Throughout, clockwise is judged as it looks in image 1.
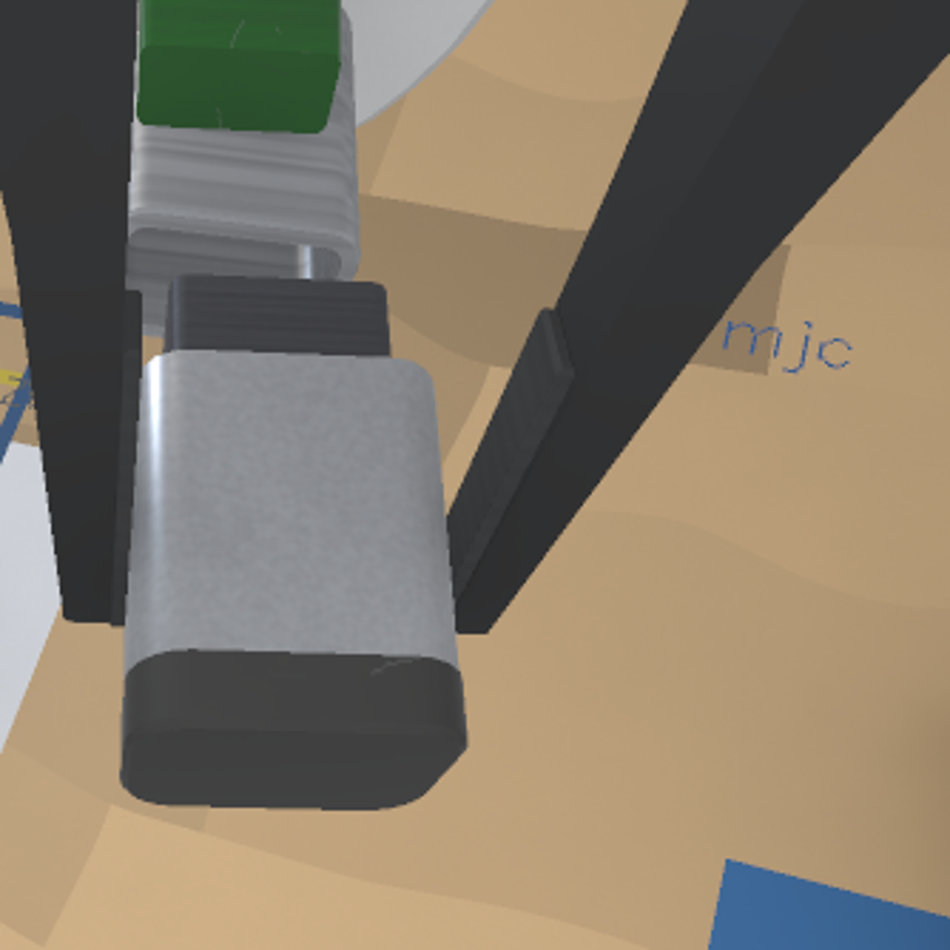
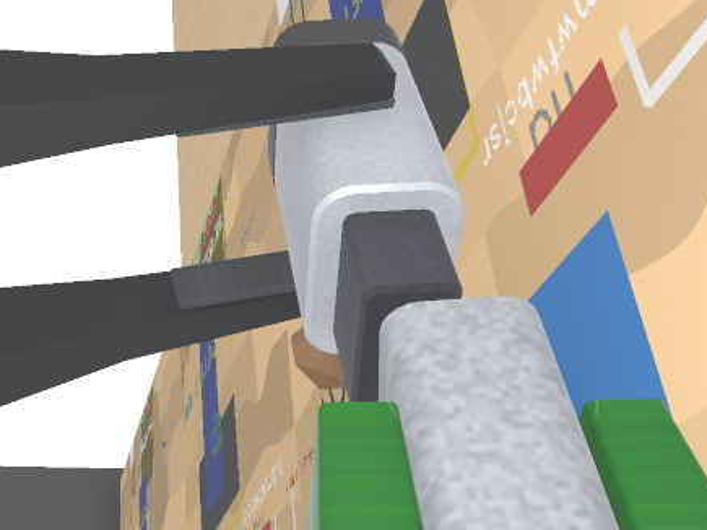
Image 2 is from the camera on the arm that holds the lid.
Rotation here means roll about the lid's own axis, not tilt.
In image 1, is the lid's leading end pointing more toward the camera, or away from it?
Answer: toward

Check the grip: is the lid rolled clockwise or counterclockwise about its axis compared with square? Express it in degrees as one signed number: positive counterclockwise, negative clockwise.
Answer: -5

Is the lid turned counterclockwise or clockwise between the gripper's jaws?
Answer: clockwise
